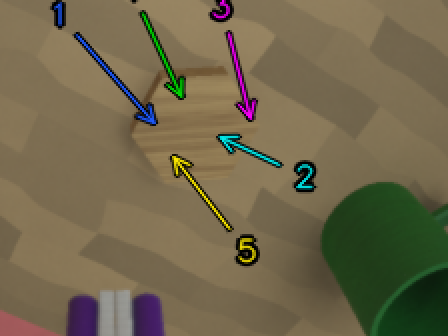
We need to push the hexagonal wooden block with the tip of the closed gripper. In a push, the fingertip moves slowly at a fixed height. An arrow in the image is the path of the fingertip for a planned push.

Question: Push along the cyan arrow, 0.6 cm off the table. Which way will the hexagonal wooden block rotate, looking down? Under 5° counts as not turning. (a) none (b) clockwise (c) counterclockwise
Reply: a

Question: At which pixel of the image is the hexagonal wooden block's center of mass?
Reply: (194, 125)

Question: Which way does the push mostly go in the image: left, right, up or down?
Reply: left

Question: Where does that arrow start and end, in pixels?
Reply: From (279, 164) to (220, 137)
